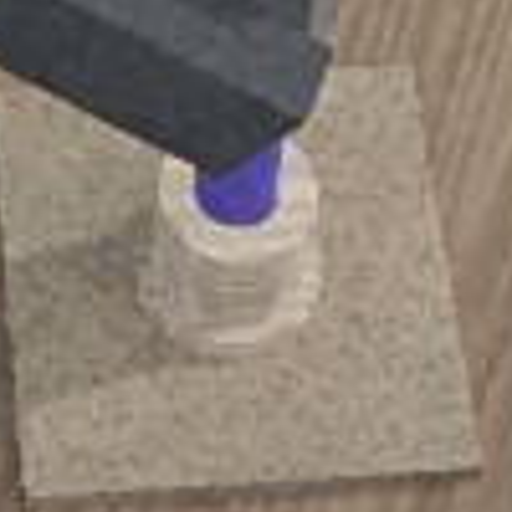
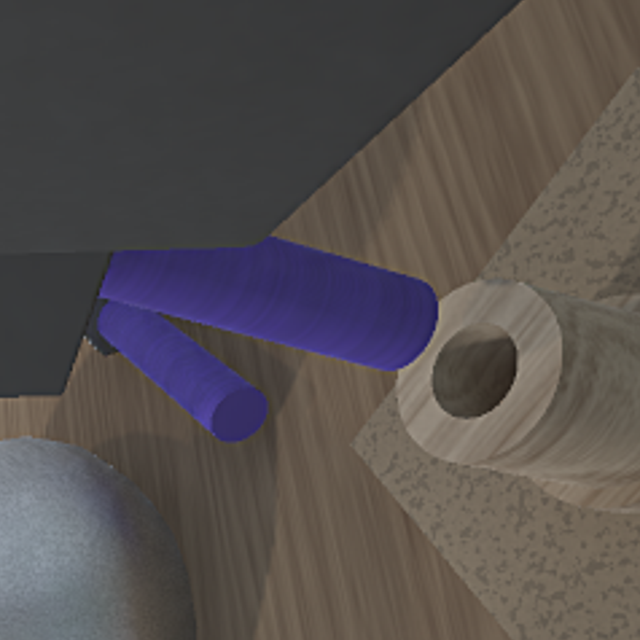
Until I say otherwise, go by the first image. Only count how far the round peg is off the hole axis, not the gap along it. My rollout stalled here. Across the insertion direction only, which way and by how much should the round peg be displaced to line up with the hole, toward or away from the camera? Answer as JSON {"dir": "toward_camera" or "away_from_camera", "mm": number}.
{"dir": "away_from_camera", "mm": 4.0}

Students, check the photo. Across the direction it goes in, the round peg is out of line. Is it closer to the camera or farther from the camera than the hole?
Closer

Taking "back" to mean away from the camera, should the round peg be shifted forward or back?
back
